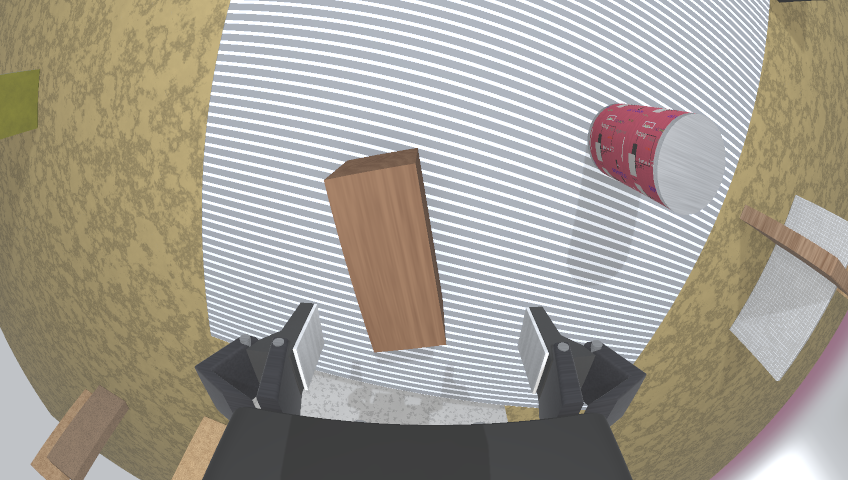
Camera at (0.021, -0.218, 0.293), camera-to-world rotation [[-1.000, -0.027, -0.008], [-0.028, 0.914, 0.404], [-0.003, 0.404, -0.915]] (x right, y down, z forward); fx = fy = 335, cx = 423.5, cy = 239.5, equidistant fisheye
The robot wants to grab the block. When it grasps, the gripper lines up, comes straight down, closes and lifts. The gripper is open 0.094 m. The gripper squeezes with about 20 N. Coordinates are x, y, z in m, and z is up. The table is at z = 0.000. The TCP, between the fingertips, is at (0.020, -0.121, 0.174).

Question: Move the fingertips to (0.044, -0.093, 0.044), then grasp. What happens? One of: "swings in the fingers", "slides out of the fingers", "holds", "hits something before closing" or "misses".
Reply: holds
